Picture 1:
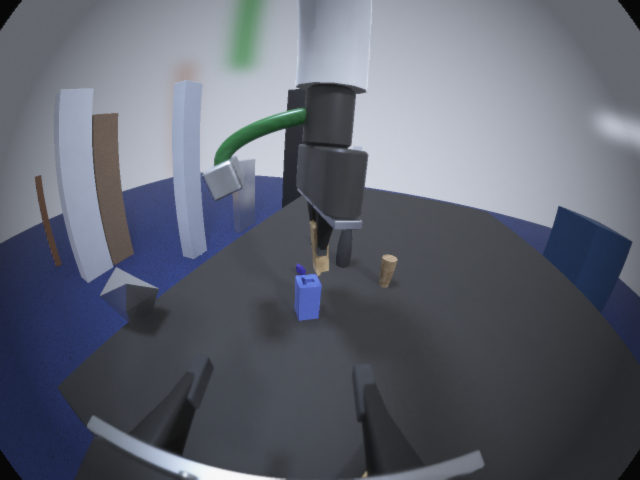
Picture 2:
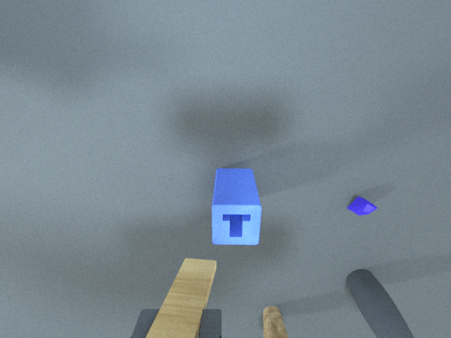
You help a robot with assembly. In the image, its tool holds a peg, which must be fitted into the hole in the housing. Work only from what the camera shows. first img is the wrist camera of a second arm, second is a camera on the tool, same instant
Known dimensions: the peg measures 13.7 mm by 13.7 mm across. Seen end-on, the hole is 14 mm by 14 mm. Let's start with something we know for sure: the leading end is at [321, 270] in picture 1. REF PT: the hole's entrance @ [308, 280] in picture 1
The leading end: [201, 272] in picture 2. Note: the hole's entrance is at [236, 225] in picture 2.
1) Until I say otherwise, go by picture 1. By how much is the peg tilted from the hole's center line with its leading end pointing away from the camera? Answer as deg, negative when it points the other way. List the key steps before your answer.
If it were straight, the peg would be seen about 59° from end-on
It's seen about 50° from end-on
Its rear end leans 59 - 50 = 9° nearer to the camera, so its leading end points further from the camera
Answer: +9

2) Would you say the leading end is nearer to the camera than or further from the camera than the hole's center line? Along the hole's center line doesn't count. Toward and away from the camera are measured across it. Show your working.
Picture 1: leading end at [321, 270], hole at [308, 280]
Picture 2: leading end at [201, 272], hole at [236, 225]
Let g be the gap along the axis, d the offset away from picture 1's camera, and s the offset to the right in picture 1
s ≈ 13.3 mm
In picture 1 it looks 11.0 mm out along the axis: 0.83 g + 0.55 d - 0.02 s = 11.0
In picture 2 it looks -16.4 mm across the axis (right is positive): 0.93 d - 0.36 s = -16.4
Solving: g = 21.8 mm, d = -12.5 mm
Answer: Nearer

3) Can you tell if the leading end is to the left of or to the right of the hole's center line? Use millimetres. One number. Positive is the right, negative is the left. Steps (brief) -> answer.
Leading end at [321, 270], hole at [308, 280]
Gap along the axis ≈ 21.7 mm
Pushed straight in, it lands at [320, 288]
Its miss has a component of 12.4 px to the right
Scale that way ≈ 0.93 px/mm
Offset = 12.4 / 0.93 = 13.3 mm
Answer: +13.3

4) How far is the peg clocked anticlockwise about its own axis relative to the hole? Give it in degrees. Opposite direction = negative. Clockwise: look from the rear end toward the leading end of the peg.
+1

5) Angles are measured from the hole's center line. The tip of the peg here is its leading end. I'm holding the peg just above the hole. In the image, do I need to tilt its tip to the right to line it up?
No
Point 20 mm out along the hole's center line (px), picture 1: [309, 264]
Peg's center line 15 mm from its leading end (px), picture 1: [321, 258]
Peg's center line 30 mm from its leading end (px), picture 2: [180, 332]
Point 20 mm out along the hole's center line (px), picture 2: [237, 253]
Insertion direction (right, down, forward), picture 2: [0.00, -0.39, 0.92]
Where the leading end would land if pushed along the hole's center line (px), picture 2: [205, 239]

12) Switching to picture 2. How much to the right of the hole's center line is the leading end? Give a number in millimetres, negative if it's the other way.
-15.5
